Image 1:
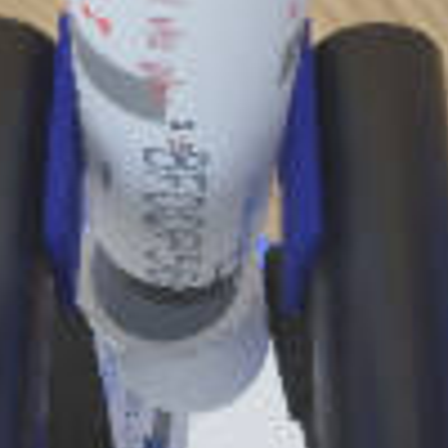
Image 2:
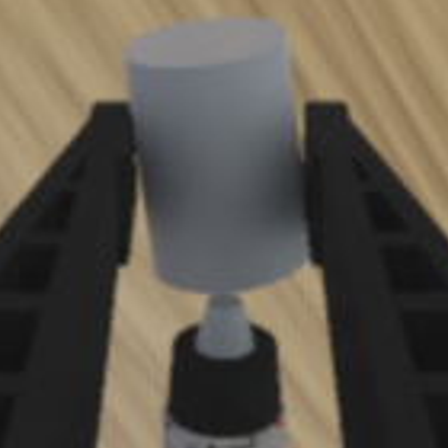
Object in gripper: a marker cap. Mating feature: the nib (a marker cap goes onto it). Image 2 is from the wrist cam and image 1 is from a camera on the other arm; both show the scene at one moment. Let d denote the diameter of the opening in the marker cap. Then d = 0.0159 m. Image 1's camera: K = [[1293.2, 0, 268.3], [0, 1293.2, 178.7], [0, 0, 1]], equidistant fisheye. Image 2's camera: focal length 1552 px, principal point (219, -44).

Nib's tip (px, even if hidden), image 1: (177, 263)
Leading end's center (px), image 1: (165, 268)
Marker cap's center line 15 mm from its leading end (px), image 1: (180, 308)
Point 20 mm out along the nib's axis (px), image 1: (175, 323)
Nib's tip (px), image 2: (224, 301)
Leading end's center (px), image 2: (232, 259)
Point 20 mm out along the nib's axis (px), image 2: (224, 147)
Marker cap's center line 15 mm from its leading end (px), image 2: (217, 144)
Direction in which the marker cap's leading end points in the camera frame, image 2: [0.12, 0.97, 0.23]
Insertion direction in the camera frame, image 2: [0.00, 0.97, 0.24]
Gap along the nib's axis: 4.9 mm
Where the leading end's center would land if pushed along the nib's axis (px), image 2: (232, 296)
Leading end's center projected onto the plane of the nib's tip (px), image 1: (165, 251)

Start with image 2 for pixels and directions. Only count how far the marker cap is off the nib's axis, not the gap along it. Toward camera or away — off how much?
1.5 mm away from the camera.

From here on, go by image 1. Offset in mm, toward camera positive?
-1.2 mm

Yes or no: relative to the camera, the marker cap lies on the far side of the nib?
Yes
